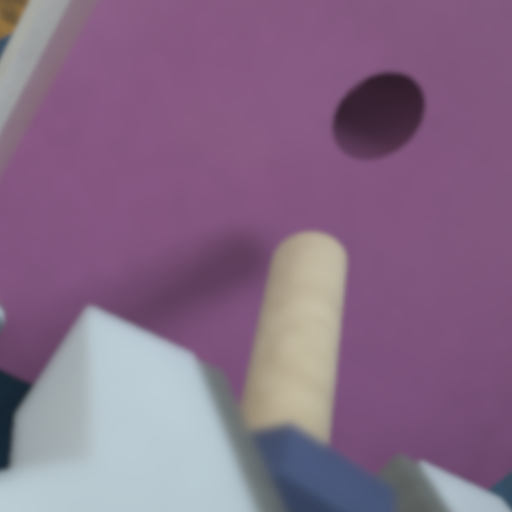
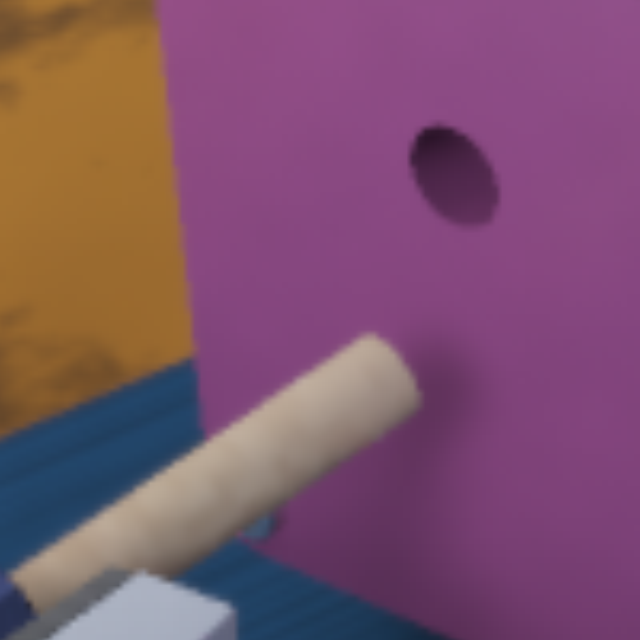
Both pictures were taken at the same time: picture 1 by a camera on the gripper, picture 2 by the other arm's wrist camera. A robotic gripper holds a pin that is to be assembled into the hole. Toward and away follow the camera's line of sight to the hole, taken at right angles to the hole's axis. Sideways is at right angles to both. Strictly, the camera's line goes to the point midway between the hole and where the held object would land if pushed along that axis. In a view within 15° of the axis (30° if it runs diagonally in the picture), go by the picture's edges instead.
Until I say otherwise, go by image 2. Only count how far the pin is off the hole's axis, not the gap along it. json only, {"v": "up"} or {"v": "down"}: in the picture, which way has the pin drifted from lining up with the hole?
{"v": "down"}
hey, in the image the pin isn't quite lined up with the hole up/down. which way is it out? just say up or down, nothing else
down
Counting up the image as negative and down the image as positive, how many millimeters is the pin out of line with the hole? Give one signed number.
+9.3 mm
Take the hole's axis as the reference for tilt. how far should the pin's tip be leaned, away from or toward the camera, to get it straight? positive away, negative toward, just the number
+15°
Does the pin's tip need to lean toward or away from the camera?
It needs to lean away from the camera.
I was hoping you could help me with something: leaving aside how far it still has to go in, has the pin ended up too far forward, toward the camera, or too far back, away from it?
back
